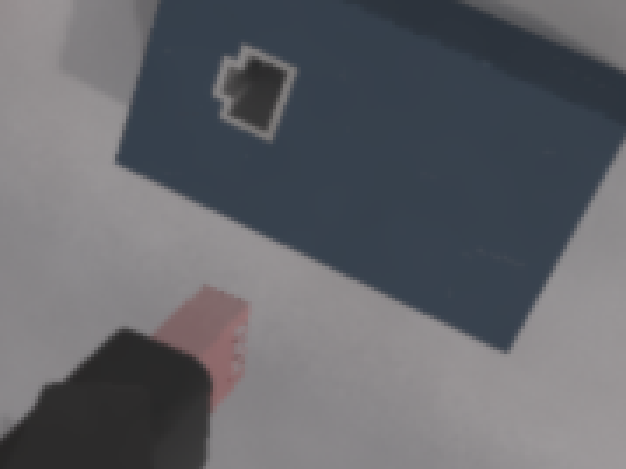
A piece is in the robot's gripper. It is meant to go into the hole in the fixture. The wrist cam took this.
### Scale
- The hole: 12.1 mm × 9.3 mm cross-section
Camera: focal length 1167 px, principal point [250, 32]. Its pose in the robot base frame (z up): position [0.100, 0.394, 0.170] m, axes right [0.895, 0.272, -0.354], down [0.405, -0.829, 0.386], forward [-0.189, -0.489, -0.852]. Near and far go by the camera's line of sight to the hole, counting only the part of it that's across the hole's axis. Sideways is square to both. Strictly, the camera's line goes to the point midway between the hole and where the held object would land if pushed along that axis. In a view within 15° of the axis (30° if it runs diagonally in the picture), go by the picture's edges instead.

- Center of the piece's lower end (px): [225, 329]
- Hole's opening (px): [257, 93]
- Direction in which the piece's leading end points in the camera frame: [0.48, -0.32, 0.82]
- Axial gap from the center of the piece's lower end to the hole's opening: 42.4 mm
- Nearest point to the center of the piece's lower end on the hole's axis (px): [140, 237]
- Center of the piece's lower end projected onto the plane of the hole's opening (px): [324, 167]
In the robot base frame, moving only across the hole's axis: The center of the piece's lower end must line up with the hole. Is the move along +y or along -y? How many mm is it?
7.4 mm +y
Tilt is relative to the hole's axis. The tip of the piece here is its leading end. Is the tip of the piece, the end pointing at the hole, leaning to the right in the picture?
Yes
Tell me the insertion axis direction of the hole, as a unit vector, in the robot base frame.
[0.00, 0.00, -1.00]
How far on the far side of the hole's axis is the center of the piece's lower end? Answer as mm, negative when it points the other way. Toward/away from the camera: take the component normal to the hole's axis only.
+4.1
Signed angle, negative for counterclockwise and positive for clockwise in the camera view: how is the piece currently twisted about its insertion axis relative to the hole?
-13.2°
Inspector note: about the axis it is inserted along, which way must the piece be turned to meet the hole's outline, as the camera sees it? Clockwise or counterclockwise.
clockwise
